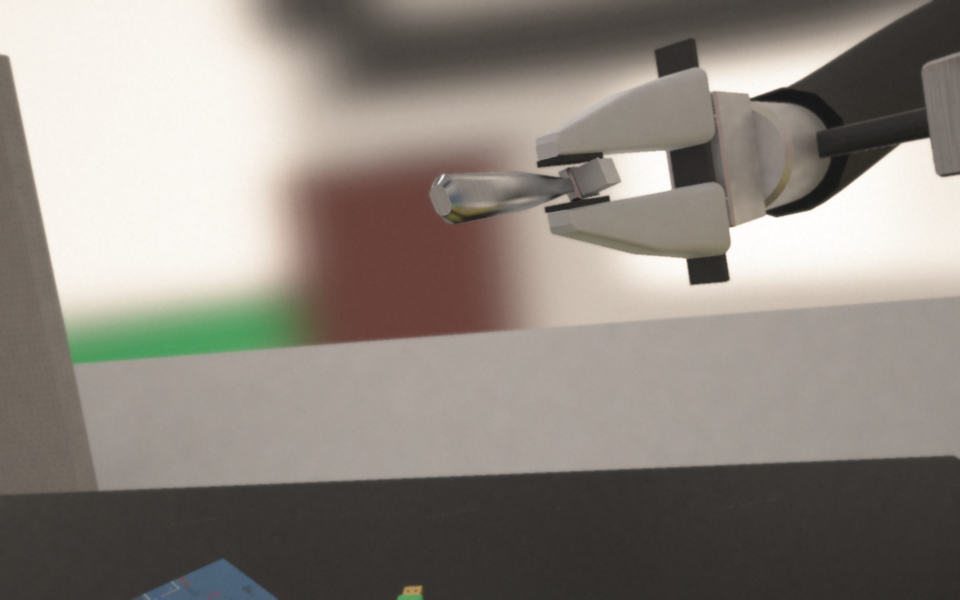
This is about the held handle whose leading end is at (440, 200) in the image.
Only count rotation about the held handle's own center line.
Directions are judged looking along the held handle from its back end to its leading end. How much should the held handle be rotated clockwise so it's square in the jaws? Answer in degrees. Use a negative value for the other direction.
-13
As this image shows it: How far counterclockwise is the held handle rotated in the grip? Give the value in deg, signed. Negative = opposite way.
+13
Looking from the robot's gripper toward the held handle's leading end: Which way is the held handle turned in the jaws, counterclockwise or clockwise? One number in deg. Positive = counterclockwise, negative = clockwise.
-13
